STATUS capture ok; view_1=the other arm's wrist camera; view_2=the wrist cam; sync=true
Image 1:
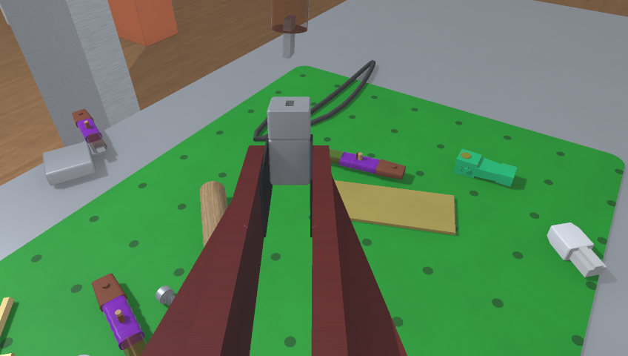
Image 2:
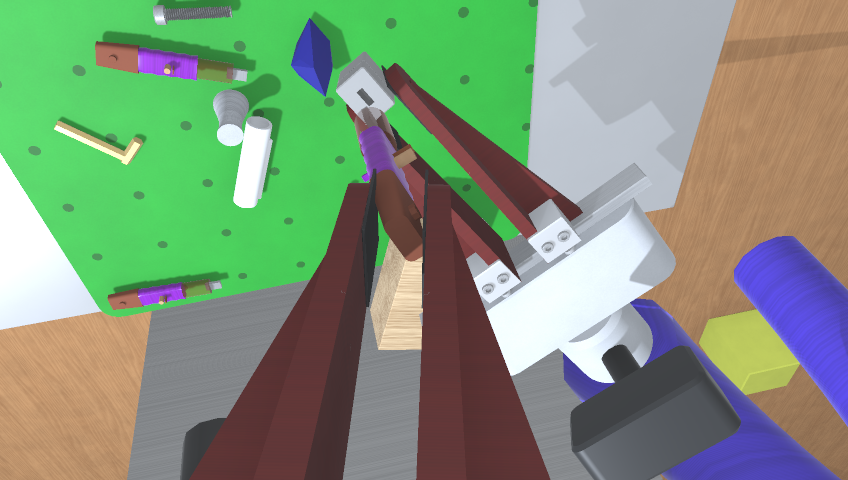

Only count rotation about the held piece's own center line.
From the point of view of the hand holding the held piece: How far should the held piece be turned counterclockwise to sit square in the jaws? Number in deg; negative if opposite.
-30

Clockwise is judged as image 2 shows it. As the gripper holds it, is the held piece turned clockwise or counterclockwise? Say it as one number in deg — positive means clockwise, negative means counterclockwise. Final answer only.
-30

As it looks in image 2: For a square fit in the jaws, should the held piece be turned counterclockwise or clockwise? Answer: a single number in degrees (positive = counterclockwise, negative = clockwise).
-30

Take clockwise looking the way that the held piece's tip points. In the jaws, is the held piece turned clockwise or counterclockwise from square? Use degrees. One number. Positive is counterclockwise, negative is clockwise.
30
